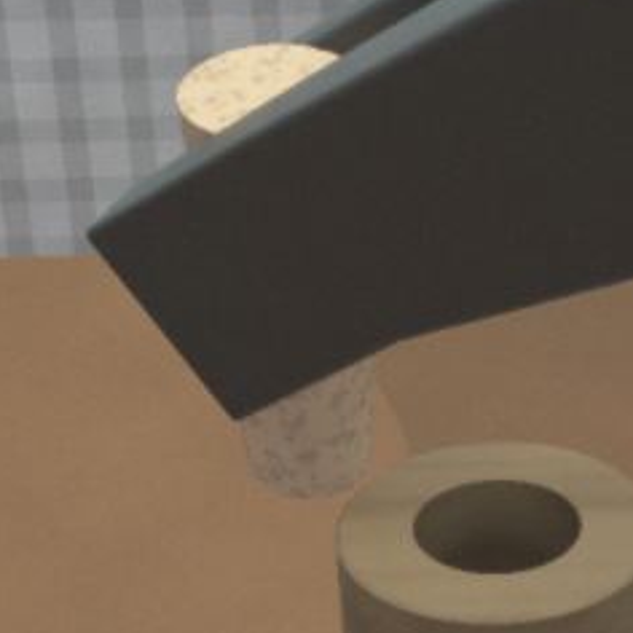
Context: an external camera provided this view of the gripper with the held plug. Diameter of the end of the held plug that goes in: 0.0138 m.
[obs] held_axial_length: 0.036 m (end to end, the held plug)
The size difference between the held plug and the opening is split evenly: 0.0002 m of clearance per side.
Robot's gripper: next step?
Tilt the held plug's tail end 3° farther from the camera, pivoting on its tip. Shift the held plug 15.5 mm right and 8.9 mm closer to the camera. Then guide it straight in.
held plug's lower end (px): (311, 462)
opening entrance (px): (497, 526)
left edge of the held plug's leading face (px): (249, 467)
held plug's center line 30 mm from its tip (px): (277, 160)
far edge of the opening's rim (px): (492, 480)
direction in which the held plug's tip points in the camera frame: [0.01, 0.77, 0.64]
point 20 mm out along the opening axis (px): (489, 322)
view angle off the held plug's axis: 54°
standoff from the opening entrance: 1.5 mm
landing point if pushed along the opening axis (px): (312, 477)
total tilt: 3°
